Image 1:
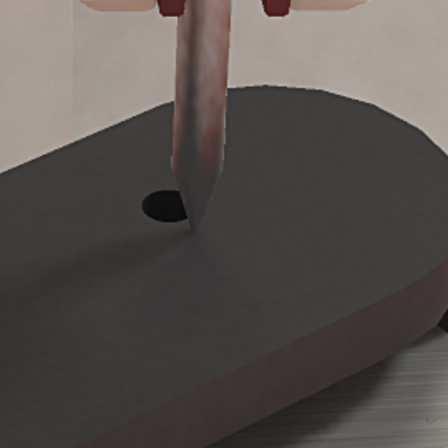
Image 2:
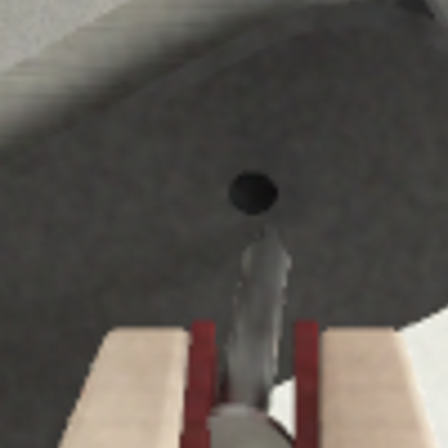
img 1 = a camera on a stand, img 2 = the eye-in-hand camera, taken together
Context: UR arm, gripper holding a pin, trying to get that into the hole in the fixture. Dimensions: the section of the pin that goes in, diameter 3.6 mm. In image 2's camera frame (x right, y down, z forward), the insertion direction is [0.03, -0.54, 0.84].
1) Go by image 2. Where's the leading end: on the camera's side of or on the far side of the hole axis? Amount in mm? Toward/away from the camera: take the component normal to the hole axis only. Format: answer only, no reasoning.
3 mm to the far side
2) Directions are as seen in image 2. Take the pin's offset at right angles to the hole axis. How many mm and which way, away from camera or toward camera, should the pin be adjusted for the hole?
3 mm toward the camera.
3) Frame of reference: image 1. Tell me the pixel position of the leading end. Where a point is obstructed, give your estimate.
(194, 228)
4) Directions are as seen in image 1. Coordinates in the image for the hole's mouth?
(168, 206)
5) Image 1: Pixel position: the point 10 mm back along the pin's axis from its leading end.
(200, 110)
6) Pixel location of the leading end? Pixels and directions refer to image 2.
(271, 227)
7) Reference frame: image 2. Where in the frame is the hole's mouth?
(252, 193)
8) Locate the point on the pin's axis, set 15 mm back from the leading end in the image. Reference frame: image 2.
(255, 330)
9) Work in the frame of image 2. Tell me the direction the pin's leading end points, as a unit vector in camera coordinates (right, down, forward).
[0.03, -0.54, 0.84]
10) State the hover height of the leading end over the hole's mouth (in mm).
0
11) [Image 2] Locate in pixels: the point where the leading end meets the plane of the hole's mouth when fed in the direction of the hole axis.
(271, 226)
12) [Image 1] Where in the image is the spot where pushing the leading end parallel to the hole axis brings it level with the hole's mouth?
(194, 229)
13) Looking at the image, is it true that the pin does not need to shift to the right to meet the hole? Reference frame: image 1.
Yes
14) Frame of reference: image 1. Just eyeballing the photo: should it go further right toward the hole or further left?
It should go further left.
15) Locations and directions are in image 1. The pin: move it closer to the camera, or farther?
Farther
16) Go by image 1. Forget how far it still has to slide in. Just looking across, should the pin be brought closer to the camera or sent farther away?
farther away
